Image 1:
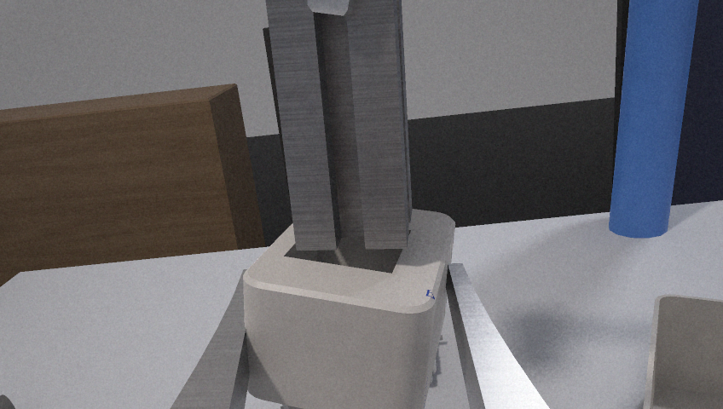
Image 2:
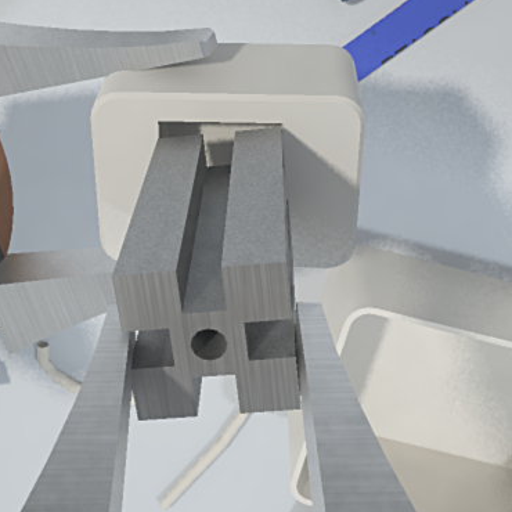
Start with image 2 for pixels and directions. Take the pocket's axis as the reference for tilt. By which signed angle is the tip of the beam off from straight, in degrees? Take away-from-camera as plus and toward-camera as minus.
+7°
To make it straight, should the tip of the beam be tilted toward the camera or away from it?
The tip should be tilted 7° toward the camera.
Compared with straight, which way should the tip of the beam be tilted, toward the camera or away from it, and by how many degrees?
Toward the camera, 7°
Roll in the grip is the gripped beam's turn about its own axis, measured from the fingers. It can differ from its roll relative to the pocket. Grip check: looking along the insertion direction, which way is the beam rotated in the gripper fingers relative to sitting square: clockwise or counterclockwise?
Counterclockwise
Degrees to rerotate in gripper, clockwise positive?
+6°
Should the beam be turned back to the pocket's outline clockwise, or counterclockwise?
clockwise
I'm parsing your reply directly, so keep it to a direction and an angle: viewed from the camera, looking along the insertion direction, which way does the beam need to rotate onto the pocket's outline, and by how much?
clockwise 7°
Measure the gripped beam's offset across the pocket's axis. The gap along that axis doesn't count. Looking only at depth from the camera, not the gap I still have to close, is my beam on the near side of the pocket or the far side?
It's on the far side.
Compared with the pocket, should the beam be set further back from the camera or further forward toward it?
Further forward
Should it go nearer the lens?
Yes
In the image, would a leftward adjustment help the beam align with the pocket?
Yes
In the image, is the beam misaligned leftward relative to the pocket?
No
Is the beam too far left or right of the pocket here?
right
